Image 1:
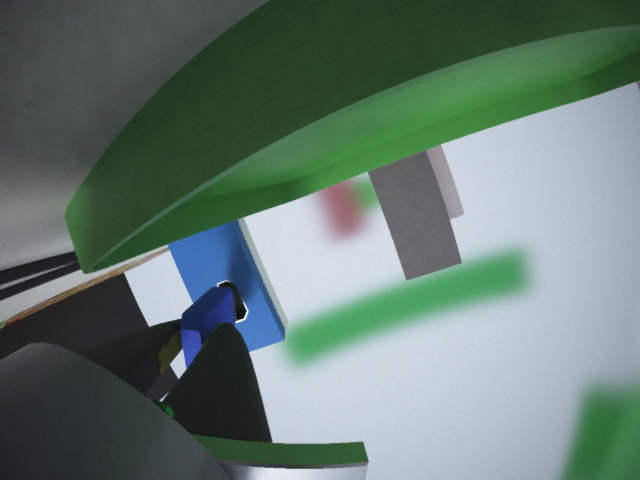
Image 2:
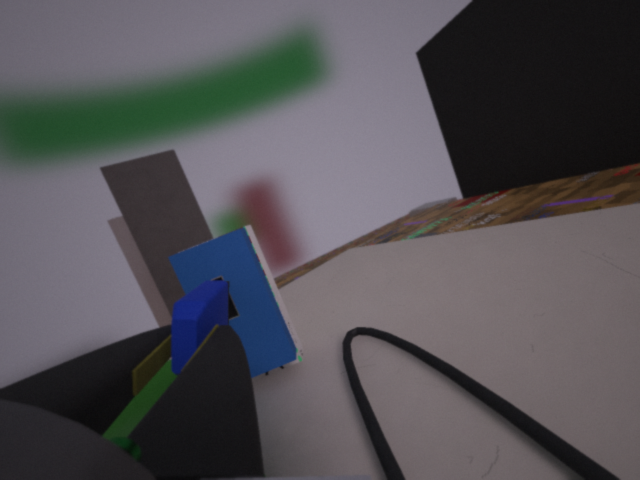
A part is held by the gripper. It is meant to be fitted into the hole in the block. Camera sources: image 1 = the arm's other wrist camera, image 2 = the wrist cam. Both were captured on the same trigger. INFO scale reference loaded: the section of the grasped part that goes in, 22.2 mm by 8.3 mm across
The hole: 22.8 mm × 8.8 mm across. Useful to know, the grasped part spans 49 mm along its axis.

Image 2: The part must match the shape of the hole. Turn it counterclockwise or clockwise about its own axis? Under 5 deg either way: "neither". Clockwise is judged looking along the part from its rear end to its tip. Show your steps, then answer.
Across its tip, its midline runs from (212, 302) to (229, 302)
Matched to the hole, that would run from (212, 305) to (228, 299)
So it's rolled about 24° clockwise
=> counterclockwise

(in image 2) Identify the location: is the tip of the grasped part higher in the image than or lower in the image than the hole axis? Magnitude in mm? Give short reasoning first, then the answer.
Tip at (220, 302), hole at (222, 299)
Gap along the axis ≈ 7.7 mm
Pushed straight in, it lands at (224, 297)
Its miss has a component of 1.3 px up in the image
Scale that way ≈ 1.84 px/mm
Offset = 1.3 / 1.84 = 0.7 mm
=> 0.7 mm higher

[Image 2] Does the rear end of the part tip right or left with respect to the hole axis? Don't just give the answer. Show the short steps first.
Tip at (220, 302)
30 mm back along its center line: (201, 325)
If it were straight, that would be at (199, 327)
The difference has a component of 2.6 px right
At about 2.6 px/mm, that's 2.6 / 2.6 = 1.0 mm
Its rear end leans asin(1.0 / 30) = 2° that way, so its tip points left
=> right

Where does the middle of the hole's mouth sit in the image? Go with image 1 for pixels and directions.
(233, 300)

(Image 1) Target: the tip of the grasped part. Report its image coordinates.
(228, 306)

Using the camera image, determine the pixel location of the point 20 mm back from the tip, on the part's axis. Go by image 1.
(216, 322)

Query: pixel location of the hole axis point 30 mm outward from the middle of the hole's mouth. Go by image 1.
(218, 321)

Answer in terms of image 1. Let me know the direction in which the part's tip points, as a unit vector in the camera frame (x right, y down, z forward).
[-0.02, -0.13, 0.99]

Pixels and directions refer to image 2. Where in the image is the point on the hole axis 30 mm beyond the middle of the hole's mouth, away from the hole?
(202, 321)

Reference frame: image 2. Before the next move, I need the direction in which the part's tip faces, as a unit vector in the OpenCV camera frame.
[-0.11, -0.07, 0.99]

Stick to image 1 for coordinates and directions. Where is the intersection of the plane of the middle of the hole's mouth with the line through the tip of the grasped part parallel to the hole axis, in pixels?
(231, 301)

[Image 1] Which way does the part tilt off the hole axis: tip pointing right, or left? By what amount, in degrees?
2 deg right

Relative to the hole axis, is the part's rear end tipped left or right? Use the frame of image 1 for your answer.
left
